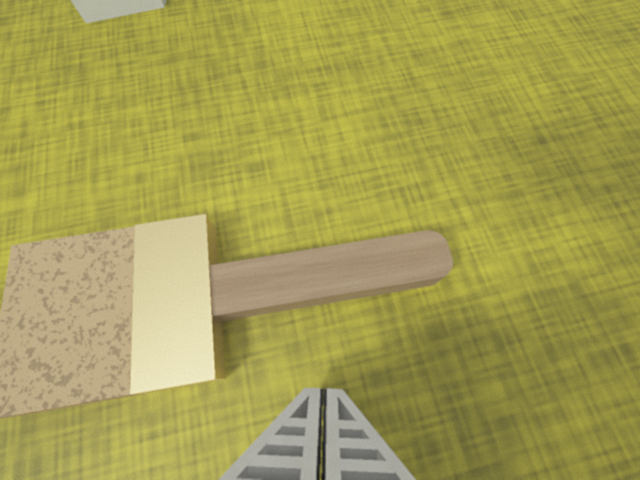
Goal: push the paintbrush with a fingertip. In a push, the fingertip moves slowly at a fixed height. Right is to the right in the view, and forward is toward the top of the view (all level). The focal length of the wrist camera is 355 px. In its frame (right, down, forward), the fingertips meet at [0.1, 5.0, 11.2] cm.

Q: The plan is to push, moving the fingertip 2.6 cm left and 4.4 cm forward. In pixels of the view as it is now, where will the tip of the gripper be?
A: [252, 267]

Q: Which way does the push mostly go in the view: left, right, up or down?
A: up

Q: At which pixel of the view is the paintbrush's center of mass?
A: [188, 298]

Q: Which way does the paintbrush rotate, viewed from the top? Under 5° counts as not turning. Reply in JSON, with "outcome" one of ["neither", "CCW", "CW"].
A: {"outcome": "CCW"}

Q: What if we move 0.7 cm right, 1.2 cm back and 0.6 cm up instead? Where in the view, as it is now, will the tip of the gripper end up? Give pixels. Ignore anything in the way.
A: [348, 444]
